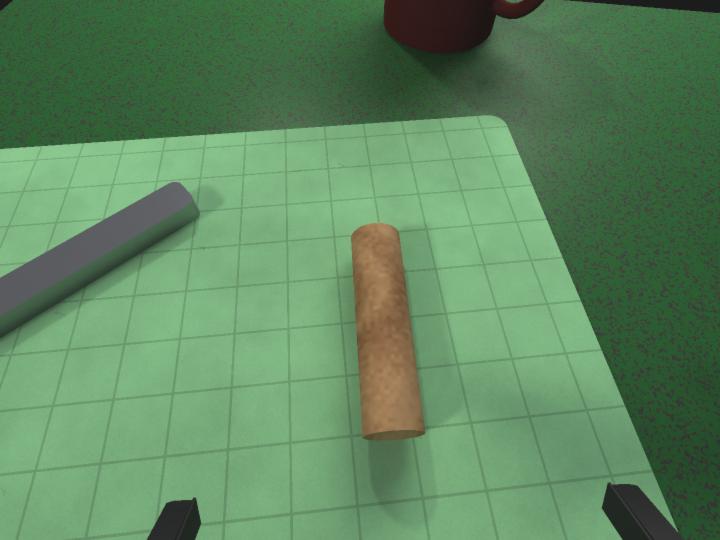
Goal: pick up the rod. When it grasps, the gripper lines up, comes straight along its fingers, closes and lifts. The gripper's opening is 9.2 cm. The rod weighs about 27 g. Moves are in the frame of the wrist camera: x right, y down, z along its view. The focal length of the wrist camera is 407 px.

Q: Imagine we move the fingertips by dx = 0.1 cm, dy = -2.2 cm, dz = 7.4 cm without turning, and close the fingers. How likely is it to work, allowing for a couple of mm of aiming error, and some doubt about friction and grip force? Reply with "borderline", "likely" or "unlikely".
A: borderline

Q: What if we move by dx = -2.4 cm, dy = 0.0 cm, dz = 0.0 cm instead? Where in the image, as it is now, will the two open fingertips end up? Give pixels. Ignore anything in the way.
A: (91, 510) and (498, 495)

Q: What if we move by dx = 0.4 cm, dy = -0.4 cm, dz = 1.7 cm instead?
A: (238, 458) and (581, 447)

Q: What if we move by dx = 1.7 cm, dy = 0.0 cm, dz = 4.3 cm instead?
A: (303, 433) and (579, 424)

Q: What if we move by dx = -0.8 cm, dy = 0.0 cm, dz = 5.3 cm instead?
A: (236, 422) and (494, 413)
